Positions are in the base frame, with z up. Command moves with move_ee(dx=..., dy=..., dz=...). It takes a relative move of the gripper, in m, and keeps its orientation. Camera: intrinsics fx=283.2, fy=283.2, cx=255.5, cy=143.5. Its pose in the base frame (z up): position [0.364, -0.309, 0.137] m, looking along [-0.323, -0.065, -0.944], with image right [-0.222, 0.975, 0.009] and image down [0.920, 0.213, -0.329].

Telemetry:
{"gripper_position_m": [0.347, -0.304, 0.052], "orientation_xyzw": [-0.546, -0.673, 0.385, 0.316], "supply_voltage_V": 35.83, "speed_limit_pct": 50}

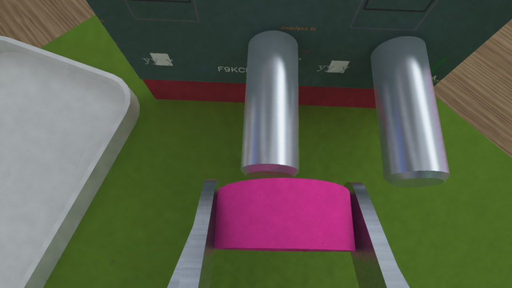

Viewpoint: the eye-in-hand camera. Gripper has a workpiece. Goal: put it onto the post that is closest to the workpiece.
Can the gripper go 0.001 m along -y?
move_ee(dx=0.000, dy=-0.001, dz=0.000)
